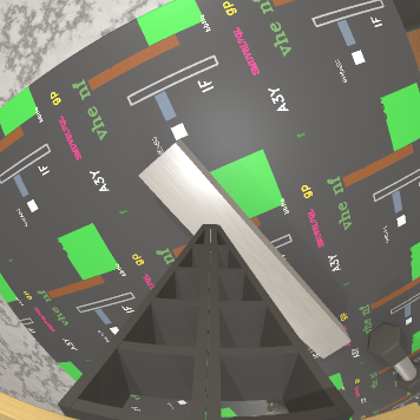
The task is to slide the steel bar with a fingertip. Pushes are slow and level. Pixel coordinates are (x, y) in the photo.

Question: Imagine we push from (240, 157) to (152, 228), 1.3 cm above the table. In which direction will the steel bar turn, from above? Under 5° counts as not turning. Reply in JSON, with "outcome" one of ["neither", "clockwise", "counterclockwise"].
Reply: {"outcome": "counterclockwise"}
